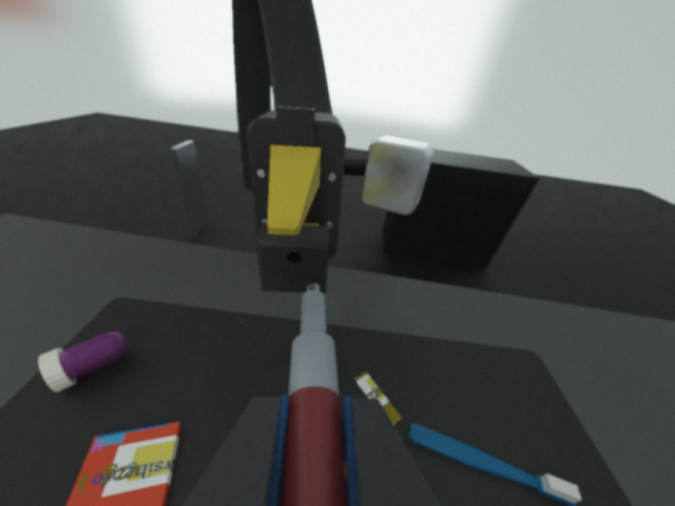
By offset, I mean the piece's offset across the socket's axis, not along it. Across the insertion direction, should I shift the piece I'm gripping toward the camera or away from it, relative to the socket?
I should shift it toward the camera.

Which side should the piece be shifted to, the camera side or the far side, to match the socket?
The camera side, 7.2 mm.

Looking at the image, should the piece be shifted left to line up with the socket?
Yes

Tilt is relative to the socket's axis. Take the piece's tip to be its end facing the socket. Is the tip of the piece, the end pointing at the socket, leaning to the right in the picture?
No
